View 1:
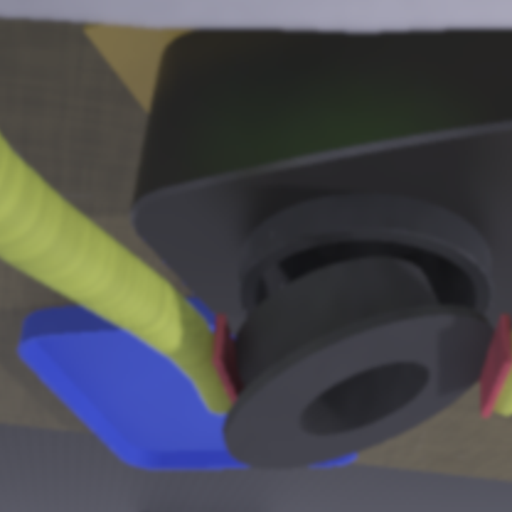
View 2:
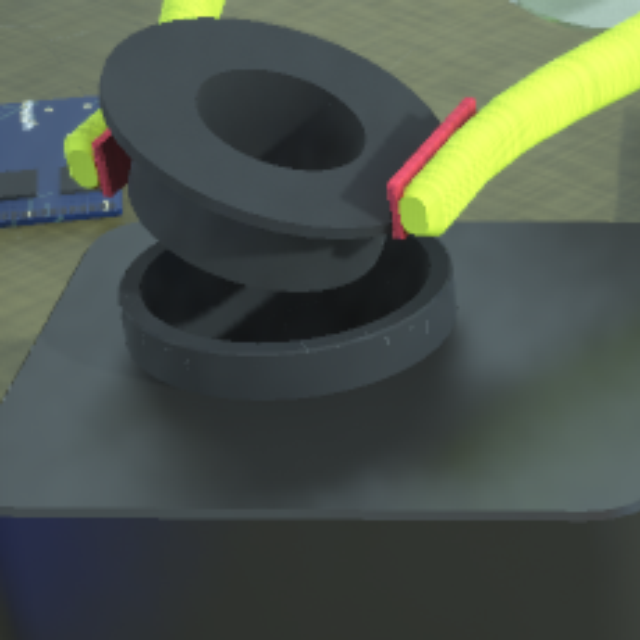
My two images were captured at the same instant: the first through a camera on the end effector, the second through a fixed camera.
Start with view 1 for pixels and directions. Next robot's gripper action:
Tilt the held insert's tail end 21.6 deg left, pivoting on its leading end. Shift the held insert 6.5 mm right and 4.8 mm away from the camera. Then guide it straight in.
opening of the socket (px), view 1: (365, 301)
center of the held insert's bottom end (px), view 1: (331, 322)
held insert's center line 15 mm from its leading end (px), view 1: (361, 390)
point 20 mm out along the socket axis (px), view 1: (365, 395)
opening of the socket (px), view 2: (286, 274)
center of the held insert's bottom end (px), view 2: (257, 211)
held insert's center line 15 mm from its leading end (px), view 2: (278, 130)
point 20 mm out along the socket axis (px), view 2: (269, 152)
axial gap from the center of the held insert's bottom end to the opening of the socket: 7.3 mm
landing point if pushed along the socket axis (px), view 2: (263, 254)
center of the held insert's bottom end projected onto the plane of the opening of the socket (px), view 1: (332, 289)
